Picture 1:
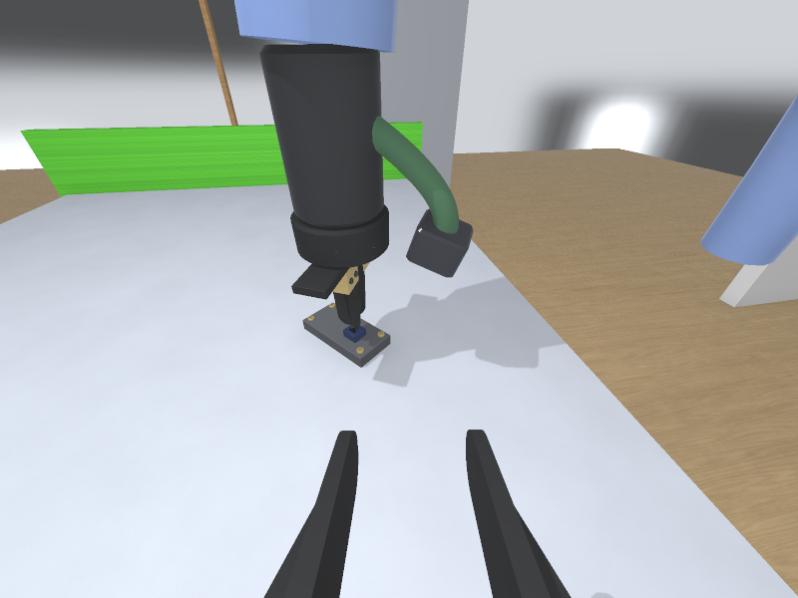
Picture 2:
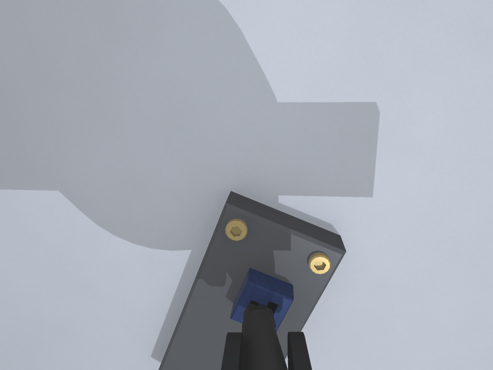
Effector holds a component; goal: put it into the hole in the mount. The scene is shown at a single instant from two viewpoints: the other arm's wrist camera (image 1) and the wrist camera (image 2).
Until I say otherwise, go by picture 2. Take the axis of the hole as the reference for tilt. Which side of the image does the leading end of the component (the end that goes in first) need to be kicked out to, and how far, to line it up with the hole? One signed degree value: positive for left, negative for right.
-9°

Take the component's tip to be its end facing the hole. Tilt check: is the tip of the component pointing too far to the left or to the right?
left

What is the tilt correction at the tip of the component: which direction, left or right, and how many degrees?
Right, 9°

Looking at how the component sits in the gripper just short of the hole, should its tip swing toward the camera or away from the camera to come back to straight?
Its tip should swing 5° toward the camera.

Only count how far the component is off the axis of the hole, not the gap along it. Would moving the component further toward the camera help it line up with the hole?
No

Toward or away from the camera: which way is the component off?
Toward the camera

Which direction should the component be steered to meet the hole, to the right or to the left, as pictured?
It should be steered to the right.

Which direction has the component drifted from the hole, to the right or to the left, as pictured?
It has drifted to the left.

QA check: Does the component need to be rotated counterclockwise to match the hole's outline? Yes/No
Yes
